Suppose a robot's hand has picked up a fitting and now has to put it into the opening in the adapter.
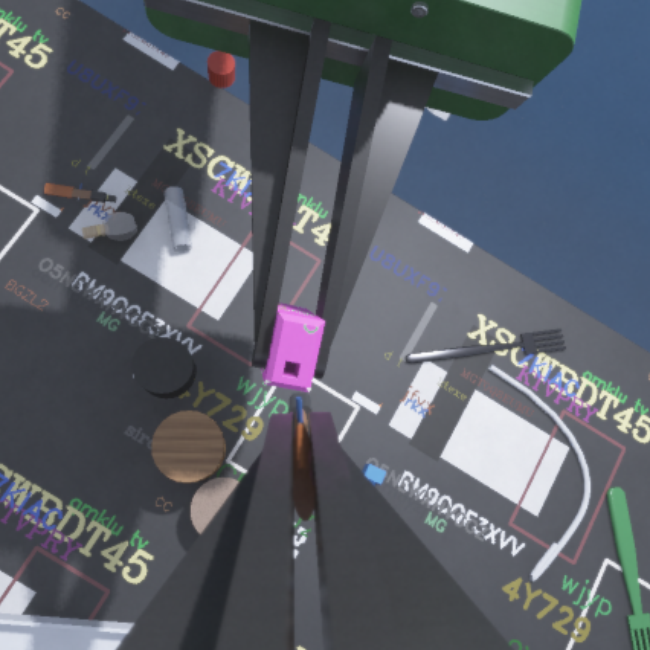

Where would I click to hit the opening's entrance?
(291, 369)
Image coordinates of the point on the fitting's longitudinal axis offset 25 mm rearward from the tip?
(301, 431)
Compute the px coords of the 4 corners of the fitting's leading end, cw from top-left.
(291, 392), (307, 391), (308, 406), (293, 407)
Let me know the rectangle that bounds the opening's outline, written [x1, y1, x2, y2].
[282, 361, 300, 378]
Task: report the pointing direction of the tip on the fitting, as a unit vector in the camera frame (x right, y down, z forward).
[-0.01, -0.23, 0.97]
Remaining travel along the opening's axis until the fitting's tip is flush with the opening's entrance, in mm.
Can't tell exactly when looking along the axis: about 15 to 32 mm. A look from the side would help.
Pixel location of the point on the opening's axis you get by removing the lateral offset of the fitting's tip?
(299, 385)
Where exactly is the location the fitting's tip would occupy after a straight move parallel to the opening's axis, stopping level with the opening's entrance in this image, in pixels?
(292, 382)
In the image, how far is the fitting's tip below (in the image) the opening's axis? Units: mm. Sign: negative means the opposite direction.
3.8
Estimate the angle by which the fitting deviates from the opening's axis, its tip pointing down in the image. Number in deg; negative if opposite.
-1
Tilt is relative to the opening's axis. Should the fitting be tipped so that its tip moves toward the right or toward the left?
Its tip should move toward the left.
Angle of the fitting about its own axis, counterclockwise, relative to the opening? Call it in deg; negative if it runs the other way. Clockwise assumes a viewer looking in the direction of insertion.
16
